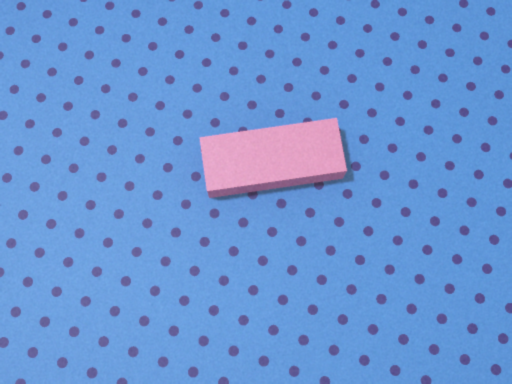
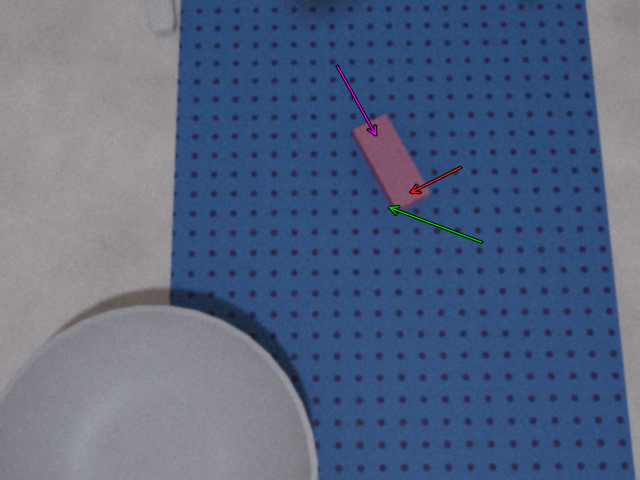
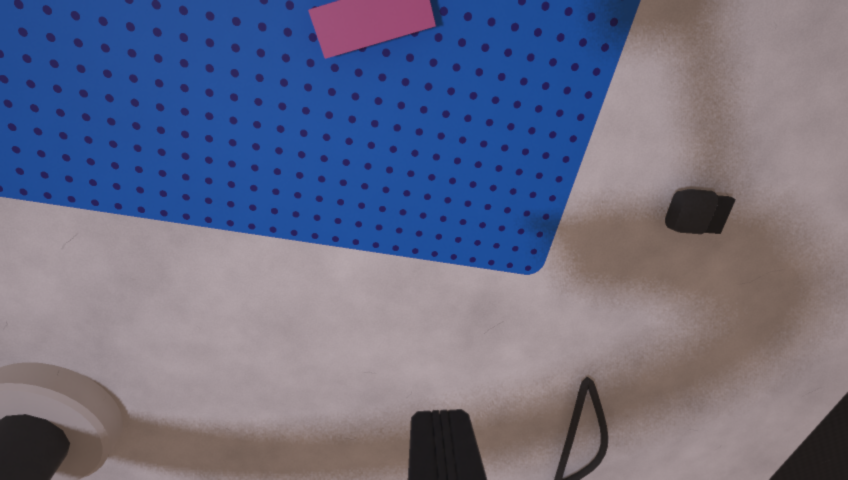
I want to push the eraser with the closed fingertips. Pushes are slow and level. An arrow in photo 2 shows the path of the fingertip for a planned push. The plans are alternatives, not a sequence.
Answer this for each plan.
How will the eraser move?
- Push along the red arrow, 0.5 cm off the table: It slides, and turns clockwise by about 15° (seen from above).
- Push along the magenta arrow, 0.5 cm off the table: It slides along with almost no turn.
